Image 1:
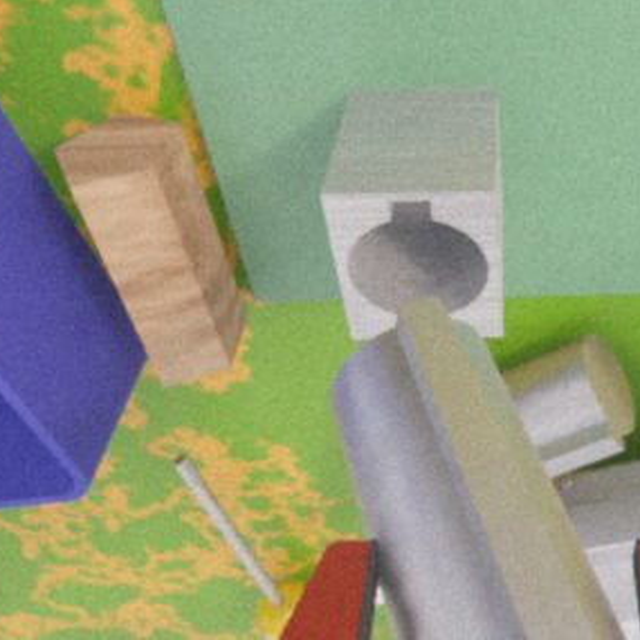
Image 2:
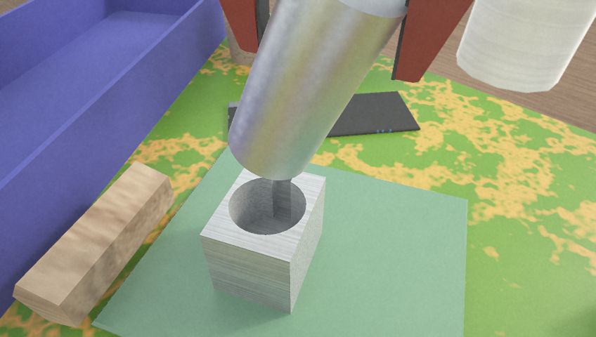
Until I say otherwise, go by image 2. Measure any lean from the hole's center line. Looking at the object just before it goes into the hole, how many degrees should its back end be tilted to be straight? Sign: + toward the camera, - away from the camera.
-11°
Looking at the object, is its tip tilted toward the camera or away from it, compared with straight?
away
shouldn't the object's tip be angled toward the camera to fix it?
yes
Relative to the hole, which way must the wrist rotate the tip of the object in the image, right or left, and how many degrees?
Right, 20 degrees
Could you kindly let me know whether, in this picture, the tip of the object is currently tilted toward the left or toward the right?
The tip is tilted toward the left.
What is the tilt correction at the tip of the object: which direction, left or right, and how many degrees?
Right, 20°
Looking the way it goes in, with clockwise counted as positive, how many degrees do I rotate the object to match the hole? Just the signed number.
-10
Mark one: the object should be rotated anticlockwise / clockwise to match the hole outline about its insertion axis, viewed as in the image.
anticlockwise
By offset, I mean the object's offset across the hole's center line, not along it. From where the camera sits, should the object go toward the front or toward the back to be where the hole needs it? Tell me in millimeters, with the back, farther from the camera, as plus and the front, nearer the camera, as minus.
-1.2 mm
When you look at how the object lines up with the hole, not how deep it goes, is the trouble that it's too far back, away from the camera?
Yes
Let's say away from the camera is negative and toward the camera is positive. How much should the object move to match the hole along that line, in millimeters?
+1.2 mm
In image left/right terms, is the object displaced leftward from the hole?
No
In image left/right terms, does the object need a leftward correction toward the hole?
Yes
